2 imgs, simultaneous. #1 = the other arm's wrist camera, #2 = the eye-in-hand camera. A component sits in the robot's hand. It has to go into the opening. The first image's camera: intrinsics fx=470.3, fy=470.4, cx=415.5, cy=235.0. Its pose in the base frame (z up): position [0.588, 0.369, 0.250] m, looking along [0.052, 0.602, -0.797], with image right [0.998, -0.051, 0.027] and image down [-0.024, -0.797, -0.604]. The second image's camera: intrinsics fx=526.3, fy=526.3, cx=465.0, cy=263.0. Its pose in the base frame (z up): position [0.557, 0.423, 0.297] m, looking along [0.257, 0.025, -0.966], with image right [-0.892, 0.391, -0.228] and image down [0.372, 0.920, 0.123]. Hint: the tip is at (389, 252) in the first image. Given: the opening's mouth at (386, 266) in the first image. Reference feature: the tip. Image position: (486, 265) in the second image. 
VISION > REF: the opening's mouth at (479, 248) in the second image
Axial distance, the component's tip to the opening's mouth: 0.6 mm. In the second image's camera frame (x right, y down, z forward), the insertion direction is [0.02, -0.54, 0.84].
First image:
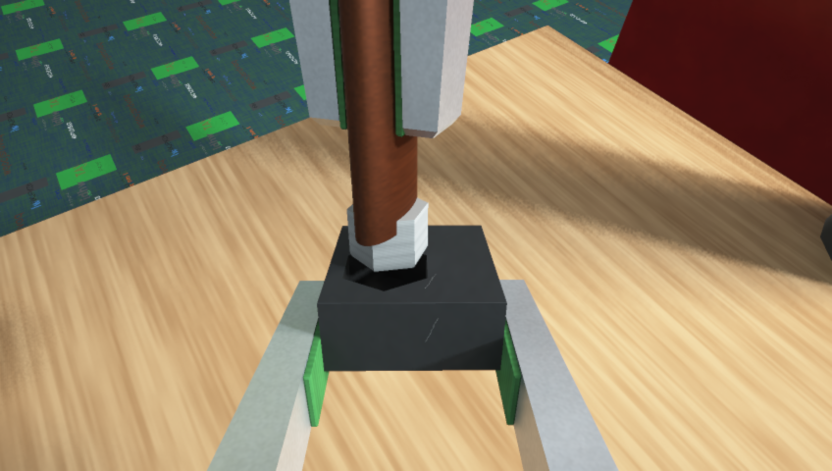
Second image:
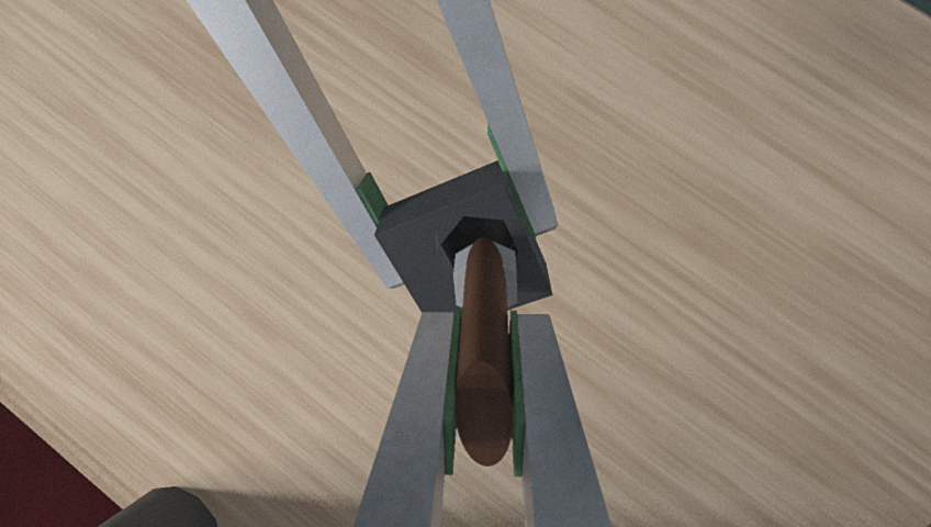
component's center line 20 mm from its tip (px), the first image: (386, 166)
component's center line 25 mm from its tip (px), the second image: (485, 322)
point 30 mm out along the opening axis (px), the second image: (480, 322)
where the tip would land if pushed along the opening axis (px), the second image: (486, 264)
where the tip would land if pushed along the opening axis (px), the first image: (389, 254)
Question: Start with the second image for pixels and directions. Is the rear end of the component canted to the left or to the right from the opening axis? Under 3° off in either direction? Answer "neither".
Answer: neither
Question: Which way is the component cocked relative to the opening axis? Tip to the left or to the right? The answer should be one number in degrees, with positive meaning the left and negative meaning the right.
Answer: -1
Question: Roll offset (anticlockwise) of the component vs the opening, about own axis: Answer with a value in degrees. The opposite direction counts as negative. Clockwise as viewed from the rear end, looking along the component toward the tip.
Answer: -20
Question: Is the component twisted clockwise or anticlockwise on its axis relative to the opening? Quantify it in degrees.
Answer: 20° clockwise
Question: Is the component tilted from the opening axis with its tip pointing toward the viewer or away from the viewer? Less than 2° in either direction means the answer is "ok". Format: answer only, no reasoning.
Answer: away
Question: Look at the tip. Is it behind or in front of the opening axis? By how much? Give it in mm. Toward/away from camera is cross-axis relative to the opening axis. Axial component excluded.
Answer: 4.9 mm behind
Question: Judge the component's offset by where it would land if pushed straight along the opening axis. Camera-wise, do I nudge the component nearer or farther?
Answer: nearer
